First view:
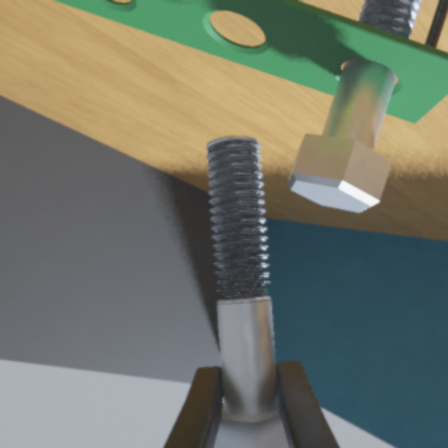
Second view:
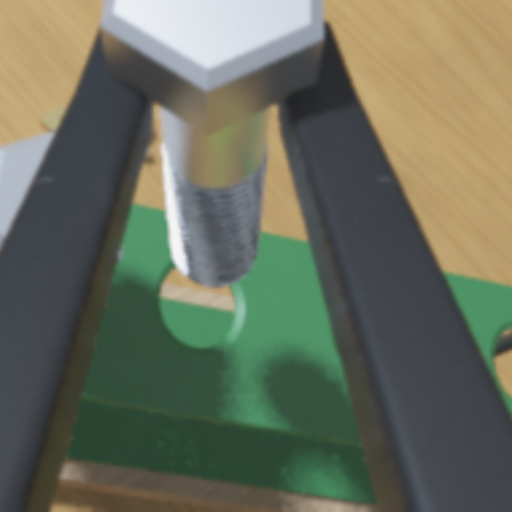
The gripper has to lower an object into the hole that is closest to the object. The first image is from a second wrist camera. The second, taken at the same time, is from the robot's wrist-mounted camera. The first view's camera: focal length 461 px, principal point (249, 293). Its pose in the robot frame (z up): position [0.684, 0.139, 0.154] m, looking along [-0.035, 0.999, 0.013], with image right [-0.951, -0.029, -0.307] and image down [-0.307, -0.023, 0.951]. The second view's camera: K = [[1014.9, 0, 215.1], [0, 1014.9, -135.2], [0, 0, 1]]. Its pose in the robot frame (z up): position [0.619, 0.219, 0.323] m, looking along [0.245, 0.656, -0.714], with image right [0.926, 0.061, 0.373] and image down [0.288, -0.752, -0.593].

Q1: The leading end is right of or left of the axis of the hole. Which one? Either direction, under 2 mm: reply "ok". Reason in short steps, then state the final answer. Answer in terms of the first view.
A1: Leading end at (232, 143), hole at (236, 33)
Gap along the axis ≈ 37.1 mm
Pushed straight in, it lands at (264, 44)
Its miss has a component of 30.7 px right
Scale that way ≈ 2.86 px/mm
Offset = 30.7 / 2.86 = 10.7 mm
Answer: Right
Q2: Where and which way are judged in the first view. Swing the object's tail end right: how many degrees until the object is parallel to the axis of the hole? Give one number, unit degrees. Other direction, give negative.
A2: -22
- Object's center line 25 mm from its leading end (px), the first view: (237, 213)
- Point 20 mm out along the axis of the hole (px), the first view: (218, 87)
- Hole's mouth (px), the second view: (200, 302)
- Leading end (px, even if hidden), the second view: (215, 245)
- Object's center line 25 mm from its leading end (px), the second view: (215, 202)
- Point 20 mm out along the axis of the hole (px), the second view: (230, 278)
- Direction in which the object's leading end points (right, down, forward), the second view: [0.00, 0.64, 0.77]
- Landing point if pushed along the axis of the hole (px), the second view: (160, 293)
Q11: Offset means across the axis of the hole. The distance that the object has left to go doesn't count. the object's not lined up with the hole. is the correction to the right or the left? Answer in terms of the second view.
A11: to the right
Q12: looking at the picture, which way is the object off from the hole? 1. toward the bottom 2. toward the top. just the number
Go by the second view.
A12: 2
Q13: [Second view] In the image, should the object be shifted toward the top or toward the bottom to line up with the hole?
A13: Toward the bottom
